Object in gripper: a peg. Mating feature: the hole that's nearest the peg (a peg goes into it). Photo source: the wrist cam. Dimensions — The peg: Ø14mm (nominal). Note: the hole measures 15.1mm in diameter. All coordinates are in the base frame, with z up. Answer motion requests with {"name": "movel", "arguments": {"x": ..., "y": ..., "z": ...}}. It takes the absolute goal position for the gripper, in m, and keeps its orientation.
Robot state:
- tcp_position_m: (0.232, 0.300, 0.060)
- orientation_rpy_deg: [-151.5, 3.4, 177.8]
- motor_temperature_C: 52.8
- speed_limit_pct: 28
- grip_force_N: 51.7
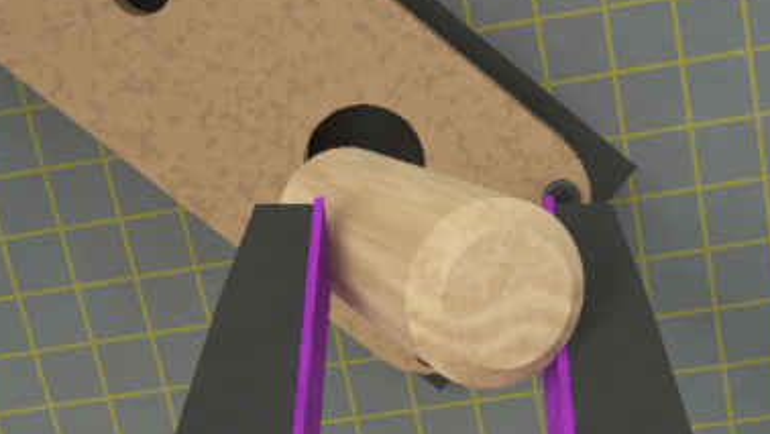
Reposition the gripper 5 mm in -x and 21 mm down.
{"name": "movel", "arguments": {"x": 0.227, "y": 0.300, "z": 0.039}}
